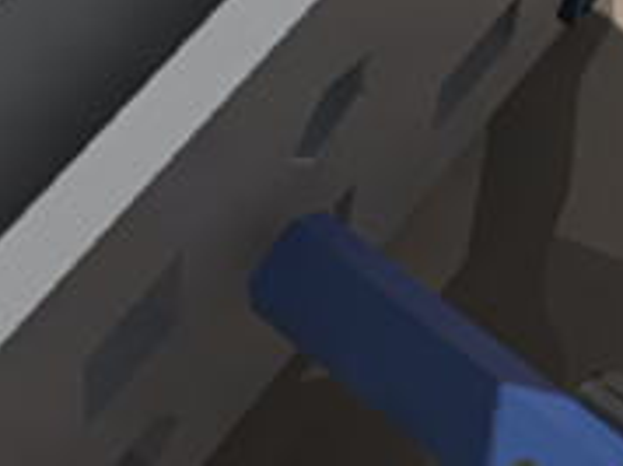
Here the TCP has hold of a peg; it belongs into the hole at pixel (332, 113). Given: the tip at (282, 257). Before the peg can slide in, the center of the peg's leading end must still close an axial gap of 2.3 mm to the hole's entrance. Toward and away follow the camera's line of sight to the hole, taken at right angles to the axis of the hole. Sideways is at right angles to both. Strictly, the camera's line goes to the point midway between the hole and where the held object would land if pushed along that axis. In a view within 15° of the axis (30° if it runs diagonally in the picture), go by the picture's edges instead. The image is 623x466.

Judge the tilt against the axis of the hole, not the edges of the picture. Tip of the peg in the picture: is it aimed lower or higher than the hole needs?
higher

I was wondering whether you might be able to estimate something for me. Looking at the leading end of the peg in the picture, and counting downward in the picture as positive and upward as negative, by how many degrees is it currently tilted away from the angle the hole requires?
-2°

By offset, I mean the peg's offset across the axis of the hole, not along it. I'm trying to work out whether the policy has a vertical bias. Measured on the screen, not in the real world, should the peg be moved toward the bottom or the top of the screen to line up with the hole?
Top

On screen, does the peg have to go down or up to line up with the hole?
Up

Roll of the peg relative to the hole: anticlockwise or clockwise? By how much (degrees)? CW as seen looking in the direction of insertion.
26° clockwise
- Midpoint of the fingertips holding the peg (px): (531, 459)
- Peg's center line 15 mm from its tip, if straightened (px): (446, 377)
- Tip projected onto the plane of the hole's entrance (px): (258, 239)
